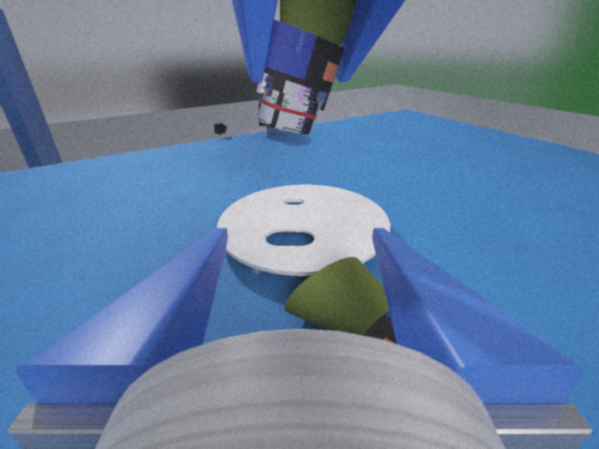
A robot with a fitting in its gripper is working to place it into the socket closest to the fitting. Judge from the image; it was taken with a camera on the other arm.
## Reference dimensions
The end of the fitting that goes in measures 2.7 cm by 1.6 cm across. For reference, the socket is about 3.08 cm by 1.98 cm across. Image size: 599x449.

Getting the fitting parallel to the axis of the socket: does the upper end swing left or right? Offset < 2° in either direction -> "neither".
left
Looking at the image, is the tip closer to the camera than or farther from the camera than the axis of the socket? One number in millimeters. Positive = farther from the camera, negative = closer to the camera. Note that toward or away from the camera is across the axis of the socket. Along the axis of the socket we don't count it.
-16.0
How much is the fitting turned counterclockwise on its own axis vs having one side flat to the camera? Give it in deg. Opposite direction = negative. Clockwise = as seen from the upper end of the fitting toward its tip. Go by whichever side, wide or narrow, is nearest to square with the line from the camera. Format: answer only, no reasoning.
26
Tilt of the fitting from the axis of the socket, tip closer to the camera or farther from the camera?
closer
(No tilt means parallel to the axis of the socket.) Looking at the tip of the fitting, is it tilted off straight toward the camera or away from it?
Toward
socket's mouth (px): [290, 236]
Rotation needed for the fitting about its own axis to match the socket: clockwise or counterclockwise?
clockwise
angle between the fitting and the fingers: 24°
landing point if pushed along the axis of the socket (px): [289, 251]
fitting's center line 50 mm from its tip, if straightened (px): [279, 0]
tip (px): [284, 127]
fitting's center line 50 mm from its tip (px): [318, 8]
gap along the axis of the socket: 71.5 mm
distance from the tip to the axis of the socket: 16.0 mm
